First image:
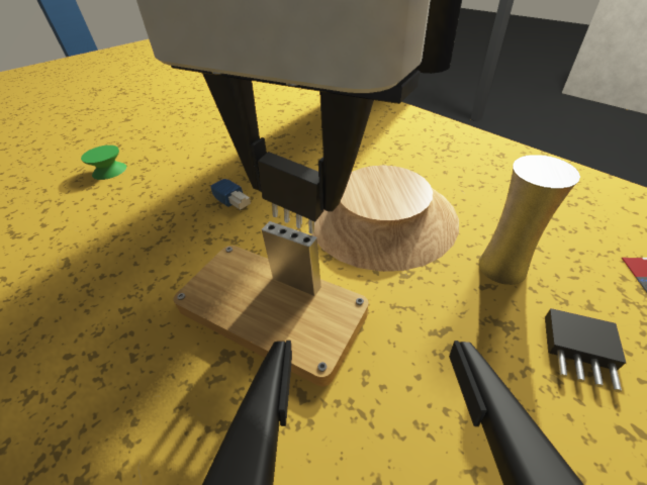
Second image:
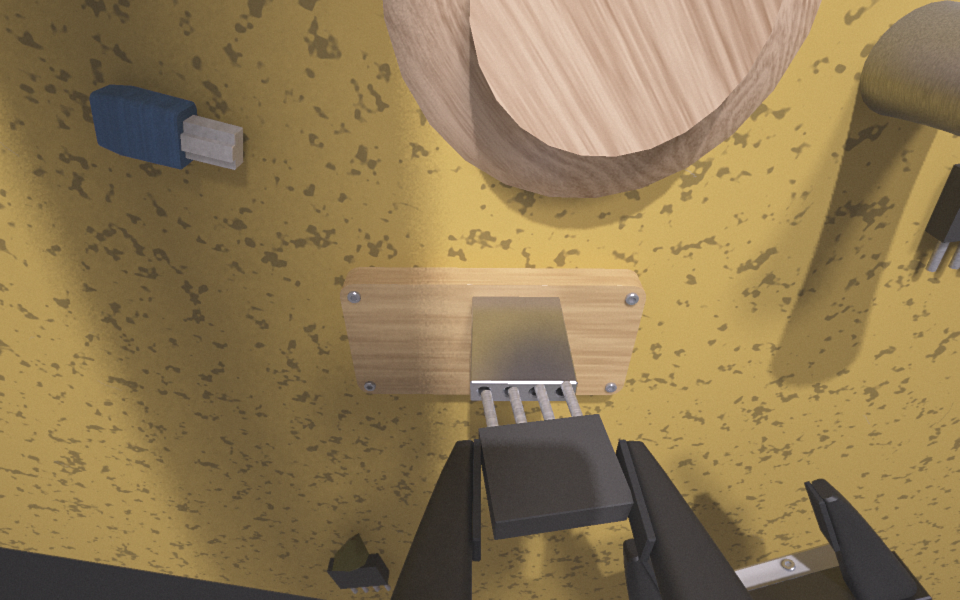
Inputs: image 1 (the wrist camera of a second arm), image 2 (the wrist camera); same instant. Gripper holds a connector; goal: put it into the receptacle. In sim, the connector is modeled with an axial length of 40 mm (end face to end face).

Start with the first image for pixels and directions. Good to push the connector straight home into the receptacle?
Not yet. Tilt the connector's tail end 5° left and 8° away from the camera, pivoting on its leading end. Move the connector 3.4 mm left and 3.7 mm toward the camera. Then guide it straight in.
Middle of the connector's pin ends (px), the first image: (293, 223)
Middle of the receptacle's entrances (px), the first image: (288, 233)
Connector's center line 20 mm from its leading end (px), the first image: (292, 197)
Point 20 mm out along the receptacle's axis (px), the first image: (283, 204)
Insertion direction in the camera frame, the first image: [0.05, 0.72, 0.69]
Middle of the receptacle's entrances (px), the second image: (523, 392)
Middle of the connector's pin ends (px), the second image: (526, 388)
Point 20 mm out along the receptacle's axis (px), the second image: (528, 446)
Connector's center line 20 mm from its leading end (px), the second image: (543, 447)
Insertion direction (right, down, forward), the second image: [0.00, -0.60, 0.80]
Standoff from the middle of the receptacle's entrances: 3.3 mm
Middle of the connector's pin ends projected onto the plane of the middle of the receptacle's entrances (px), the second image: (525, 380)
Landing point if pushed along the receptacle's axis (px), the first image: (293, 227)
